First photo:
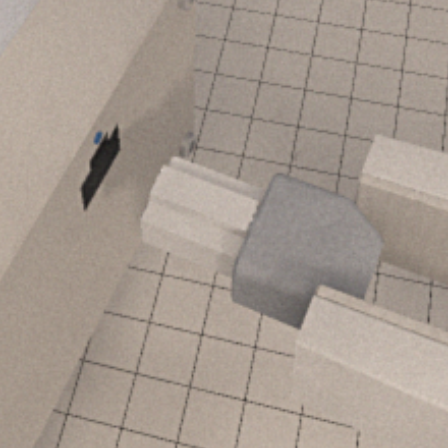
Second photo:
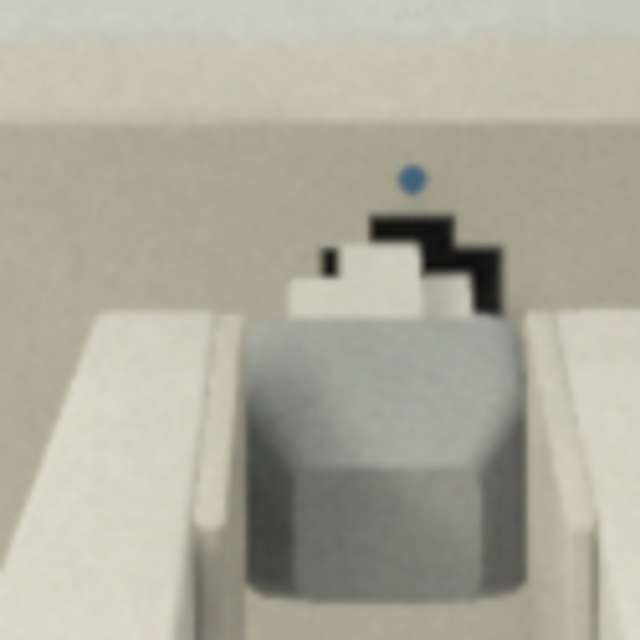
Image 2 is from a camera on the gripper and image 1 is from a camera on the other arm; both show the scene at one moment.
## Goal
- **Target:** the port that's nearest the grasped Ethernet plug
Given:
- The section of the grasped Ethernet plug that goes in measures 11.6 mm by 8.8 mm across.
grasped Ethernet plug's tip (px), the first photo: (156, 197)
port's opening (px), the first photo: (101, 167)
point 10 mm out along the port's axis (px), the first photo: (160, 190)
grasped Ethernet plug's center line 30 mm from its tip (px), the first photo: (355, 275)
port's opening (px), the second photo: (412, 300)
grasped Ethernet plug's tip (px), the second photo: (379, 326)
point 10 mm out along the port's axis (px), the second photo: (415, 354)
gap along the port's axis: 10.5 mm
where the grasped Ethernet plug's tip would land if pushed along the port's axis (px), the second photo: (377, 269)
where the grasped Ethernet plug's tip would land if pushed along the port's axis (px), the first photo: (92, 172)
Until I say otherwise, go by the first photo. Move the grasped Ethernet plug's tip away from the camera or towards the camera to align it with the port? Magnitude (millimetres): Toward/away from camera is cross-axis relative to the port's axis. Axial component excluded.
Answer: away, 3.0 mm
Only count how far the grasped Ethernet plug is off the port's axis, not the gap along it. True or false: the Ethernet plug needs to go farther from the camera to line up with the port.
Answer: True
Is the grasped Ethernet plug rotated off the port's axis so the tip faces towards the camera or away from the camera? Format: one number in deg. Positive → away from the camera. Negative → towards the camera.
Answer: 0
